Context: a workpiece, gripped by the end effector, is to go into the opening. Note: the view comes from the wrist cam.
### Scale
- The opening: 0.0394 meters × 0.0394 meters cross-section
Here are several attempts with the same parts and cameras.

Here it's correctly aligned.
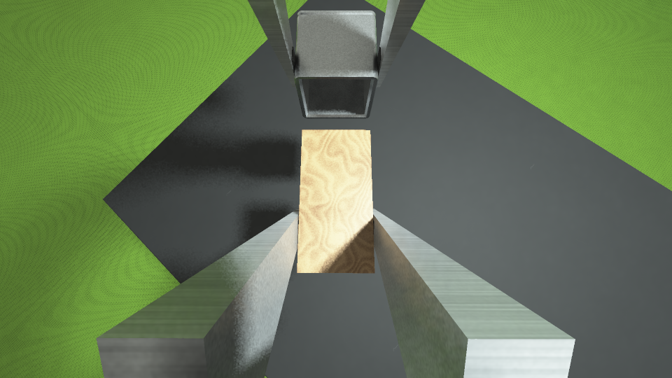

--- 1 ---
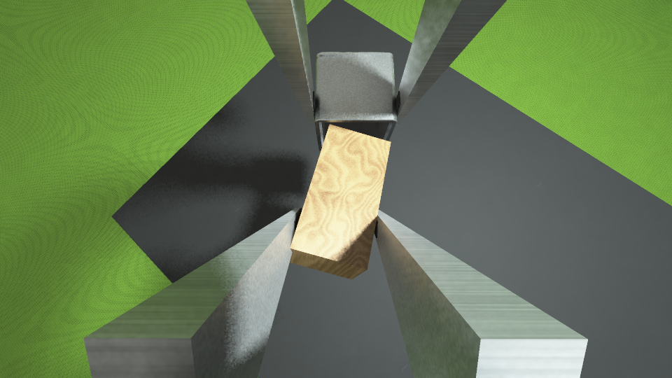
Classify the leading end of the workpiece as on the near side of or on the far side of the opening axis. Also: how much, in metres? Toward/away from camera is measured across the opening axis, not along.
0.0004 m to the far side
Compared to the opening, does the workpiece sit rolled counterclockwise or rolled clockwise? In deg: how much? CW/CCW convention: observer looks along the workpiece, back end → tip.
7° clockwise
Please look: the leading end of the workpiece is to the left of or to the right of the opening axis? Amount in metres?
0.0000 m
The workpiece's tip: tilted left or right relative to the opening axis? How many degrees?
13° right
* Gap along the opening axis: 0.0081 m

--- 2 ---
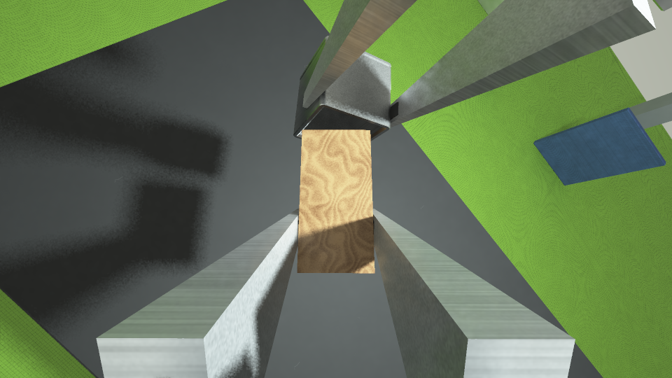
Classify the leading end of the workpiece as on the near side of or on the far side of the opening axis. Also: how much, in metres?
0.0052 m to the near side
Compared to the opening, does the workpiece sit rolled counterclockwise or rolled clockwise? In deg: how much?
27° counterclockwise
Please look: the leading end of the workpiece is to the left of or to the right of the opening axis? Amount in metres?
0.0014 m left
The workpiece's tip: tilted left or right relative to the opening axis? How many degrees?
4° left
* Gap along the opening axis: 0.0103 m

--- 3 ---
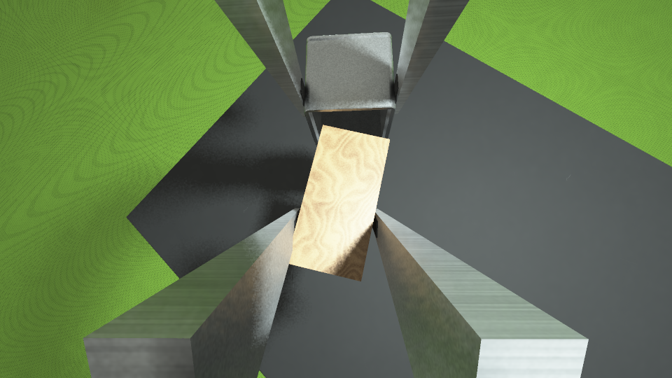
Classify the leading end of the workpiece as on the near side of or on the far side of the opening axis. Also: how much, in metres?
0.0067 m to the far side
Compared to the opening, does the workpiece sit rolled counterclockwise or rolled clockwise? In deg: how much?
4° clockwise
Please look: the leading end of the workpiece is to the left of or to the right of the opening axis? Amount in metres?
0.0022 m right
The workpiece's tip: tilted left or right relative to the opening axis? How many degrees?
13° right
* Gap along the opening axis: 0.0069 m

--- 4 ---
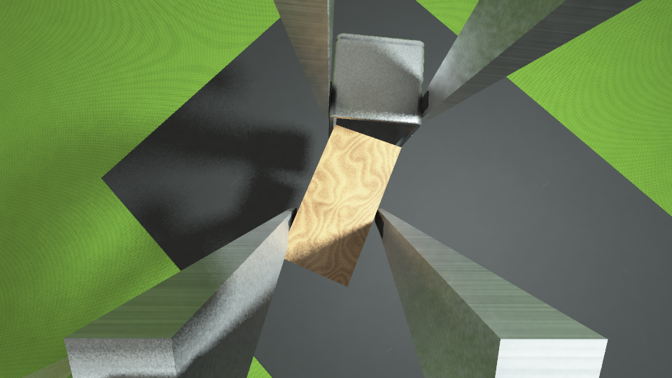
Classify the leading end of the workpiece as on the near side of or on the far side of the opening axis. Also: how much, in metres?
0.0030 m to the far side
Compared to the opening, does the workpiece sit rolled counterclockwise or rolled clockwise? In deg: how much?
8° counterclockwise
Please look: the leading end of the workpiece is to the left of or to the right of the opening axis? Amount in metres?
0.0006 m left
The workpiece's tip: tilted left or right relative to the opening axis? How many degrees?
17° right
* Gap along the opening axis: 0.0064 m

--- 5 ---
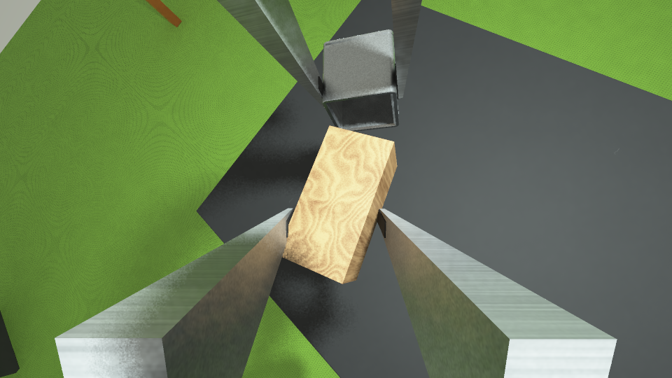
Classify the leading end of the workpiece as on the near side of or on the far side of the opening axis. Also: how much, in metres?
0.0213 m to the near side
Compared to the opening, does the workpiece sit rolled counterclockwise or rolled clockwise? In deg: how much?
0°
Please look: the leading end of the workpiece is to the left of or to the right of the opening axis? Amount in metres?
0.0008 m right
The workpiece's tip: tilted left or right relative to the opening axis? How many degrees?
21° right
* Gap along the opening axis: 0.0329 m

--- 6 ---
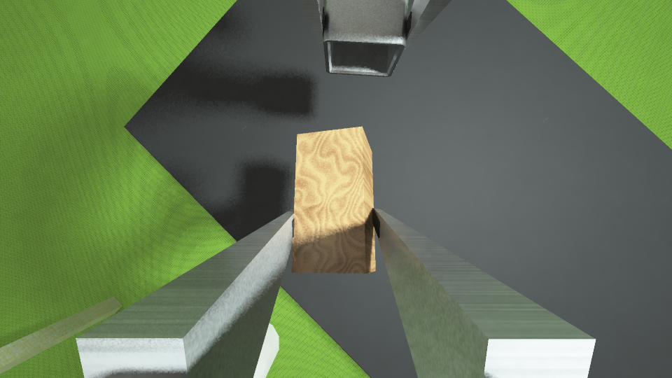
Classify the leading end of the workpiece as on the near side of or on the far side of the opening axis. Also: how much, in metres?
0.0121 m to the near side
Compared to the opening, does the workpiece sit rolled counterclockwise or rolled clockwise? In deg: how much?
15° counterclockwise
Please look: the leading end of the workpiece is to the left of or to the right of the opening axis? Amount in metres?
0.0117 m left
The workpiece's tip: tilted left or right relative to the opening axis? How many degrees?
4° left
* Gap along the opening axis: 0.0560 m

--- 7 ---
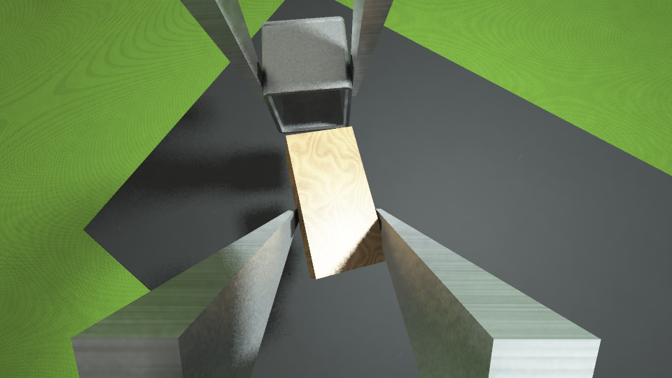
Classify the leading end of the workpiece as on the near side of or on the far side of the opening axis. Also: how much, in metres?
0.0071 m to the far side
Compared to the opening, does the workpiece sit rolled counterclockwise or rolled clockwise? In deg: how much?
10° clockwise
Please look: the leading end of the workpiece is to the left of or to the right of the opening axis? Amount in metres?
0.0015 m right
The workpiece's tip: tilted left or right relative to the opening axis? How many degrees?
8° left
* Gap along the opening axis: 0.0176 m
